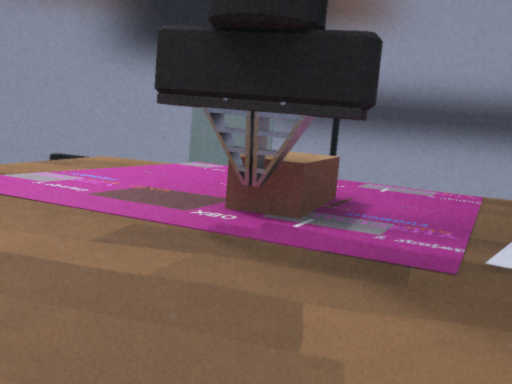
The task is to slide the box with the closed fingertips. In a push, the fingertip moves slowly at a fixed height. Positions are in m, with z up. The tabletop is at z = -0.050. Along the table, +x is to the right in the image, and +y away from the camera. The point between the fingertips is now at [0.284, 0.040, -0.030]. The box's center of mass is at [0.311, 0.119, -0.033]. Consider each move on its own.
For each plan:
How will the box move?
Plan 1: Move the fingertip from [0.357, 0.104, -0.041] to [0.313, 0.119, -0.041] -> It slides along with almost no turn.
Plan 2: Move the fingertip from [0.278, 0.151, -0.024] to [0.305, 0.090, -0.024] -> It slides, and turns counterclockwise by about 15° (seen from above).
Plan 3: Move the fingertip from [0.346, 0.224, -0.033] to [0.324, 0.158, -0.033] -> It slides along with almost no turn.
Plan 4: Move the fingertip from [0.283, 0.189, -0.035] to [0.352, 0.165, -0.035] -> It slides, and turns clockwise by about 40° (seen from above).
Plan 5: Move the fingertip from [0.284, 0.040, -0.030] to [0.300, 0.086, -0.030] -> It slides along with almost no turn.
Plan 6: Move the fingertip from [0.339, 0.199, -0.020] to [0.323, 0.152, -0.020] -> It slides along with almost no turn.
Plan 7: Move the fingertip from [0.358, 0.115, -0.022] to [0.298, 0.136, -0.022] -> It slides, and turns counterclockwise by about 30° (seen from above).
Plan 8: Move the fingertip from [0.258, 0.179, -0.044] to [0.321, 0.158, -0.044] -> It slides, and turns clockwise by about 30° (seen from above).
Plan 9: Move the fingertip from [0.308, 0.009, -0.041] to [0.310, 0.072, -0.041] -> It slides along with almost no turn.
